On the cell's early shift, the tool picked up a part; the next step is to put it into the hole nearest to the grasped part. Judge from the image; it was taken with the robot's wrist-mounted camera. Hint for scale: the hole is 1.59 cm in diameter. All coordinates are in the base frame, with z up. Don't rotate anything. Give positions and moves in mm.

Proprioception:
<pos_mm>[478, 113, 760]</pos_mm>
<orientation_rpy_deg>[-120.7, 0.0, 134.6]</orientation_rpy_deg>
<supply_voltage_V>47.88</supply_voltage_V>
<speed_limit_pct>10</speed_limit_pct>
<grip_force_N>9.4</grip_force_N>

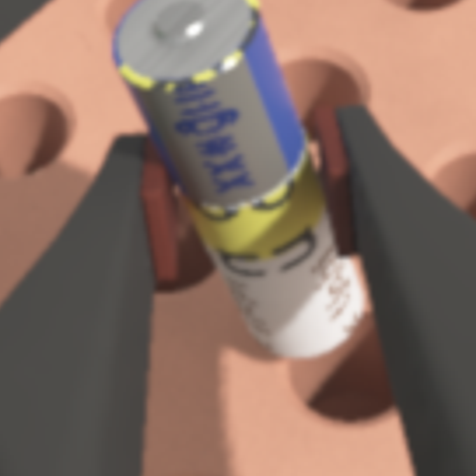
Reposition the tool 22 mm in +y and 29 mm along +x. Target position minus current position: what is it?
[29, 22, 0]
